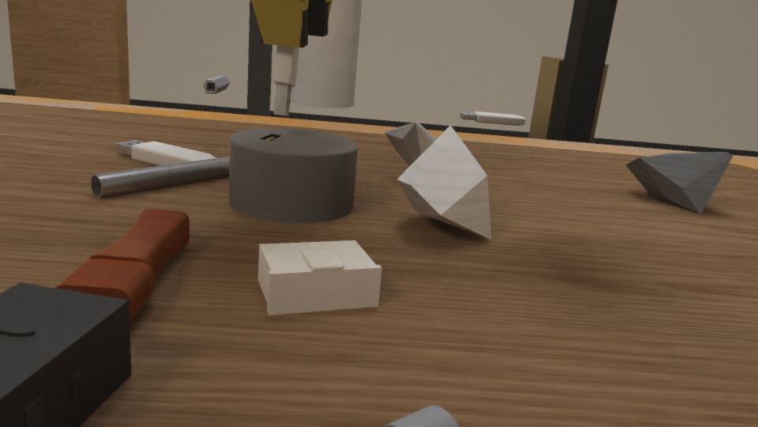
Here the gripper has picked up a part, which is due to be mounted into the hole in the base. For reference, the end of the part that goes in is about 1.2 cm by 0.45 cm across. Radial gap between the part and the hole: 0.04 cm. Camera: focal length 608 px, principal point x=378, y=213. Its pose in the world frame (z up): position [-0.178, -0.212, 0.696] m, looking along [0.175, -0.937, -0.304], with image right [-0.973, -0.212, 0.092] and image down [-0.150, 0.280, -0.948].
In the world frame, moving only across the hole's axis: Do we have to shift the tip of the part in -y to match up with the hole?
No

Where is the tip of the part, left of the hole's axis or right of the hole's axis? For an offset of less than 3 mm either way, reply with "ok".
Right

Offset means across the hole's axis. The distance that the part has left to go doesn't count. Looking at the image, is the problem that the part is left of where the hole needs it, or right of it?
It's right of it.

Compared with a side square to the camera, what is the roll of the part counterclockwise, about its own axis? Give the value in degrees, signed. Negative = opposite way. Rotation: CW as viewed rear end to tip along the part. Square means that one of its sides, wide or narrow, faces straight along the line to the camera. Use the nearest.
-7

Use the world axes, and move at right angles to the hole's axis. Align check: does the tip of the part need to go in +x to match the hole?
Yes

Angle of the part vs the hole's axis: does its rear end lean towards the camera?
No

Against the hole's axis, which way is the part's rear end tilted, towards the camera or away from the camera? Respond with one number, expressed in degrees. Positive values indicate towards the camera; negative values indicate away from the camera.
-9

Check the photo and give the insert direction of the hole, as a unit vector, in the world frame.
[0.00, 0.00, -1.00]

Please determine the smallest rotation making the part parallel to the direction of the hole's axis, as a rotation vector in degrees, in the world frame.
[-10, 0, 0]

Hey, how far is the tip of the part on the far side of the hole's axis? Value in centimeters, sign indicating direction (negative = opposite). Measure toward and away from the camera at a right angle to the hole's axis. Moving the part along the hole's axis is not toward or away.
0.32

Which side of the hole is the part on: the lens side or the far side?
the far side

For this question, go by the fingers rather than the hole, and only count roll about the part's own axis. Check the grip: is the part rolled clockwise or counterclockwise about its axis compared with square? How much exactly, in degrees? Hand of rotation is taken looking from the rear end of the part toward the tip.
Counterclockwise, 13 degrees

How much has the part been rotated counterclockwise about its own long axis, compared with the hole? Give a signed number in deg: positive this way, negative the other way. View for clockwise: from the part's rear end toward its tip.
13
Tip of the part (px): x=281, y=115
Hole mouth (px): x=271, y=137
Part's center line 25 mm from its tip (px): x=288, y=51
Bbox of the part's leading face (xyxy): [273, 114, 288, 116]
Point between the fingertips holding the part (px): x=296, y=38
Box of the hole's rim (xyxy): [258, 133, 283, 140]
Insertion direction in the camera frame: [-0.09, 0.95, 0.30]
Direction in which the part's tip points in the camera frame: [-0.13, 0.98, 0.14]
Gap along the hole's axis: 0.83 cm
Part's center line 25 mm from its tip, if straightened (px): x=284, y=50
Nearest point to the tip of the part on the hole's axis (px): x=271, y=116
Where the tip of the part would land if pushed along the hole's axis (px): x=280, y=136
